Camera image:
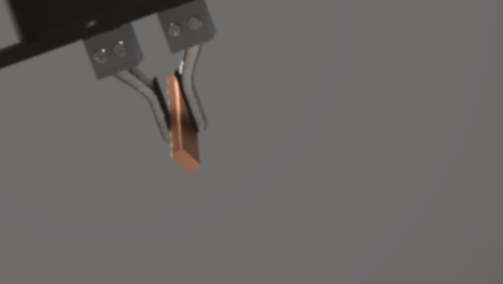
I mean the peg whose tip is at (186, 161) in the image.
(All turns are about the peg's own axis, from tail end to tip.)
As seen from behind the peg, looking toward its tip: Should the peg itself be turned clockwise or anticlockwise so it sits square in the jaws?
anticlockwise
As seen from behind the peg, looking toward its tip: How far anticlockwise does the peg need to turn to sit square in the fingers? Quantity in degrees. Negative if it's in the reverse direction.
22
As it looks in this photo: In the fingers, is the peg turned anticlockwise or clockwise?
anticlockwise
